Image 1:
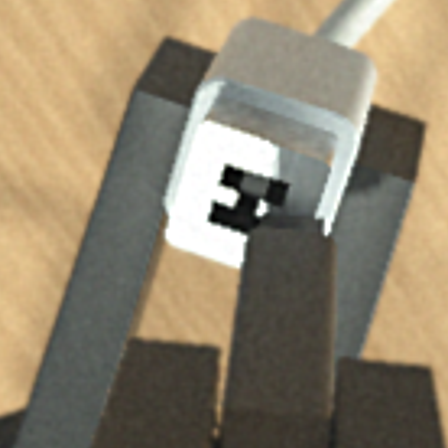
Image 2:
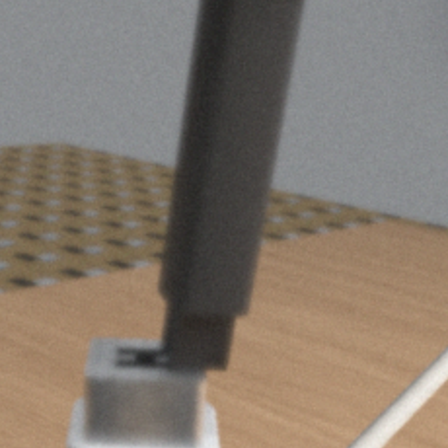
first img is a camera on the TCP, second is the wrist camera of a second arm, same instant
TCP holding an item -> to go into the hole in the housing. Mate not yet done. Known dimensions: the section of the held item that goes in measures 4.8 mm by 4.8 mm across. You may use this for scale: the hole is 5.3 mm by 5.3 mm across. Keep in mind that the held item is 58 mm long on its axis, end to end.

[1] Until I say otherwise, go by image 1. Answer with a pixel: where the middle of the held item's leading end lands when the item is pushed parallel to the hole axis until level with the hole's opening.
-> [291, 239]
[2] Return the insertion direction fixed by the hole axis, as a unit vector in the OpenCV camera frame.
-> [0.22, -0.36, 0.91]
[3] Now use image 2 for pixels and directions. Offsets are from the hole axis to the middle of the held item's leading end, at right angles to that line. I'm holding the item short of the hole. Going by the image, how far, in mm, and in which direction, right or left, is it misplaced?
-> 4.1 mm, right
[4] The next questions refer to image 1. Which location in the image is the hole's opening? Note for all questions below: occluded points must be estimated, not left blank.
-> [247, 203]
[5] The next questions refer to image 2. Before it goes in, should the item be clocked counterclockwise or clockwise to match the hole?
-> clockwise
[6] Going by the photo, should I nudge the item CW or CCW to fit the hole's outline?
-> Nudge it 13° CW.
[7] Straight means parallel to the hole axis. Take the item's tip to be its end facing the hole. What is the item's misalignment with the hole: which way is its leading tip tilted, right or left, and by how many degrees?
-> Left, 5 degrees
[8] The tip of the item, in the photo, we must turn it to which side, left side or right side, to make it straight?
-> right
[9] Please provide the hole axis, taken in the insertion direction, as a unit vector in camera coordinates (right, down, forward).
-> [0.00, 0.93, 0.36]
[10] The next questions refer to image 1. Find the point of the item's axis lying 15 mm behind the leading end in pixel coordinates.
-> [283, 335]
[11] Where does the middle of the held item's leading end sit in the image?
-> [290, 243]
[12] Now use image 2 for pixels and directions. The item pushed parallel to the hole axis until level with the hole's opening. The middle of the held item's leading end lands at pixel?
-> [192, 366]
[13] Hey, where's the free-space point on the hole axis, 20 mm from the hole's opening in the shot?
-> [155, 131]
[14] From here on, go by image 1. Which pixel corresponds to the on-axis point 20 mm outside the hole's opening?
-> [202, 315]
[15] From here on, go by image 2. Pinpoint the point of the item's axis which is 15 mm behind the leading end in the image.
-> [220, 190]
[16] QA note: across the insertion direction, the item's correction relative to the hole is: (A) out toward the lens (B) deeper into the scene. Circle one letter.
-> B
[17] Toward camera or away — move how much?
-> 1.6 mm away from the camera.
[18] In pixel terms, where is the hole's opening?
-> [145, 358]
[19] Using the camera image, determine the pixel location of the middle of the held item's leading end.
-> [192, 359]
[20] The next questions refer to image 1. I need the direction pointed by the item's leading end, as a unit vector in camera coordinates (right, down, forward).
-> [0.13, -0.39, 0.91]
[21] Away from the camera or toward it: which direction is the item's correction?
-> Toward the camera.
